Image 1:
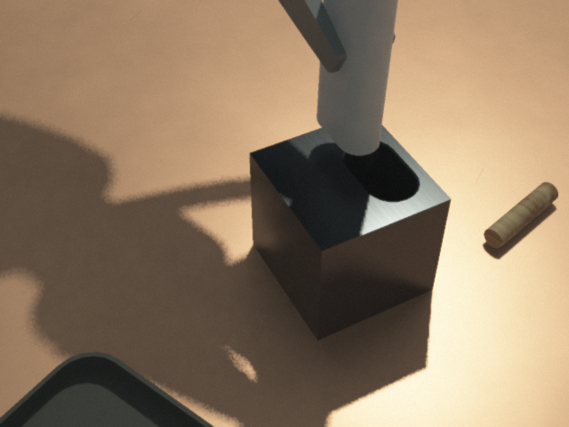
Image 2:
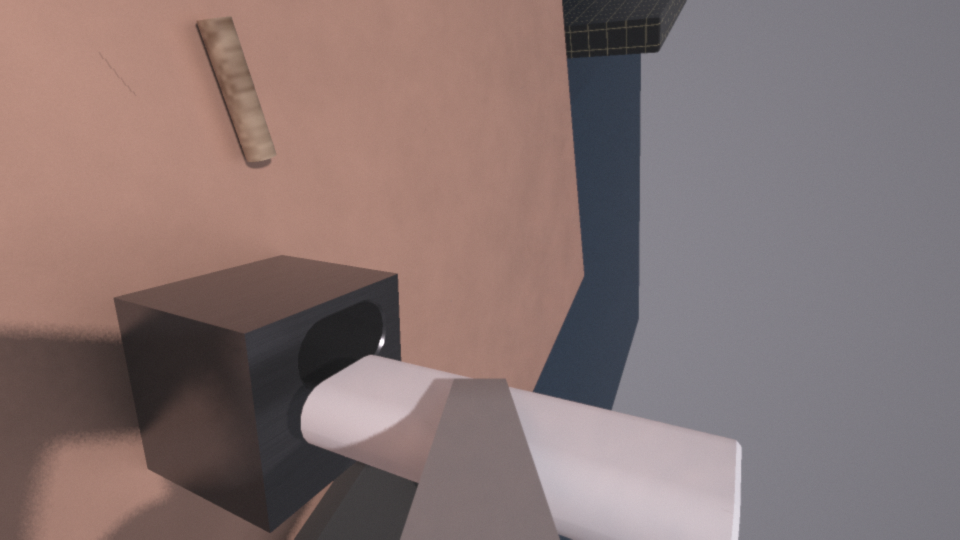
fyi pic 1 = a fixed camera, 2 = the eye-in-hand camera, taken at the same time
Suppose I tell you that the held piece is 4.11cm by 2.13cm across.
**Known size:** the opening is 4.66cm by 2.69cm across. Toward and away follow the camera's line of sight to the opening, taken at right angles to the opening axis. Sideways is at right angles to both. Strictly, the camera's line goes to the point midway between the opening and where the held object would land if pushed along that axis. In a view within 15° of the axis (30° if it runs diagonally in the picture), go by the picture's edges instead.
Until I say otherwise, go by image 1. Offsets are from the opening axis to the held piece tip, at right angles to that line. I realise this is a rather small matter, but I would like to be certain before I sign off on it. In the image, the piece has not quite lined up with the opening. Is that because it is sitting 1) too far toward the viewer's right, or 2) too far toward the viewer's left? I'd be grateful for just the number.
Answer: 2
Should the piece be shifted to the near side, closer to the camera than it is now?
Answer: Yes
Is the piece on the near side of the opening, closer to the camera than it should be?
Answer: No
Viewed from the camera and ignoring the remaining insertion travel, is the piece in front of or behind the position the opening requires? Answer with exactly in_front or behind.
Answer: behind
